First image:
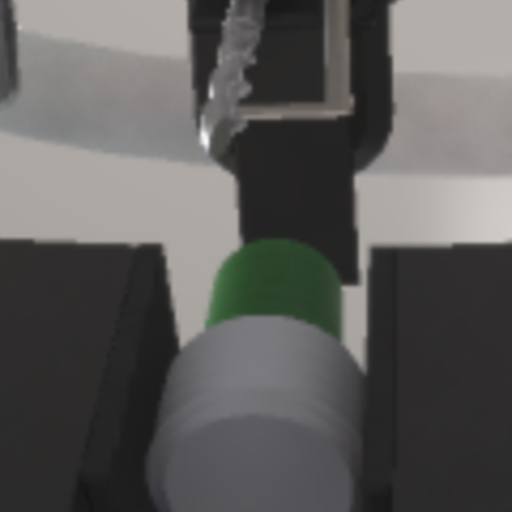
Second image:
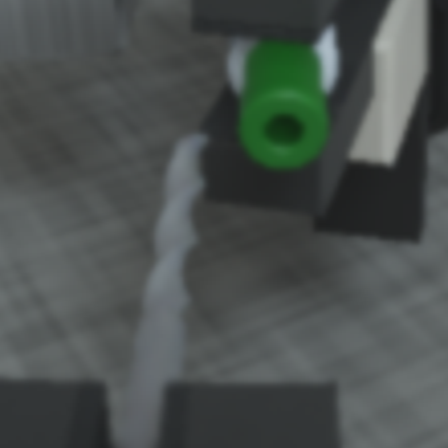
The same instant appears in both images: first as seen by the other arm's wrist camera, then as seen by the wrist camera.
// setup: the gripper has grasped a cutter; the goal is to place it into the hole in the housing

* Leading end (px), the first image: (220, 137)
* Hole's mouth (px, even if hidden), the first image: (277, 293)
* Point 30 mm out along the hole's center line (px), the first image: (292, 148)
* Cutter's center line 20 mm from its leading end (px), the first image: (236, 60)
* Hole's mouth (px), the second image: (283, 132)
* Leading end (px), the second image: (190, 143)
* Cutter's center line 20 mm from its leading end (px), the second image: (172, 264)
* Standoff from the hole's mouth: 9.4 mm
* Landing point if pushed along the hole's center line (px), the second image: (196, 97)
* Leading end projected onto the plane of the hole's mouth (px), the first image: (208, 183)

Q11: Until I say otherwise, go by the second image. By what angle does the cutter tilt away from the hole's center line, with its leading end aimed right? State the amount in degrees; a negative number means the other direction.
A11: +1

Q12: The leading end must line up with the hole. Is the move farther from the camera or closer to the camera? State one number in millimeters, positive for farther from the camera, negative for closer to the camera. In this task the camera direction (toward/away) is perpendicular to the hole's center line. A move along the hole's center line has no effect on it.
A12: +3.5

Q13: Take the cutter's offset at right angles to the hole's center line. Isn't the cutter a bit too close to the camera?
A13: Yes

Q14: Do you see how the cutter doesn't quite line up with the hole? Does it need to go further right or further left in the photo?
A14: It needs to go further right.

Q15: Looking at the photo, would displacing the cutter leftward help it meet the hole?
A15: No
